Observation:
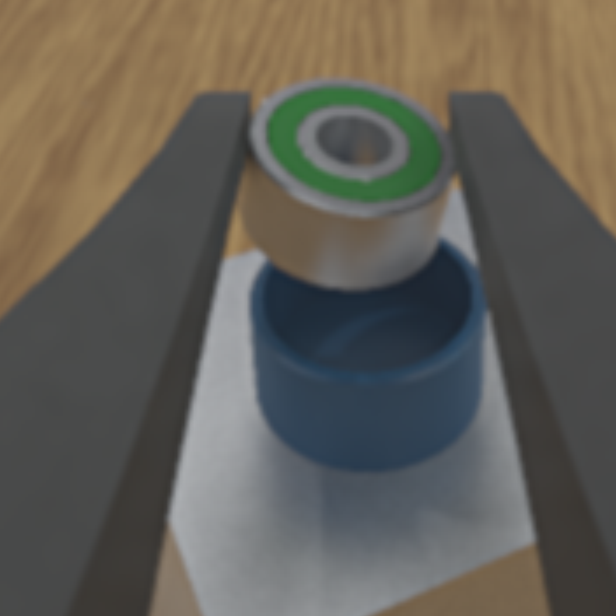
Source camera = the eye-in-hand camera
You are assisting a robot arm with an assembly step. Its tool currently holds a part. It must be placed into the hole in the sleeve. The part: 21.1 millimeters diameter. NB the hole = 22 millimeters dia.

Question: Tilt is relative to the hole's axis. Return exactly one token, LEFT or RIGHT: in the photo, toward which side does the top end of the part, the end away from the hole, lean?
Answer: RIGHT

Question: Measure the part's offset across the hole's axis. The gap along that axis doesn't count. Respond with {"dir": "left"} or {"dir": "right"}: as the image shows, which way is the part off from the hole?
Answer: {"dir": "left"}

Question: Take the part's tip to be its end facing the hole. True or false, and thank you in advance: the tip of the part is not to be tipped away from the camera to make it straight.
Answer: True

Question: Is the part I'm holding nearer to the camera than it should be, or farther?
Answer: It's farther than it should be.

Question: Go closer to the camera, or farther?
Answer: Closer.
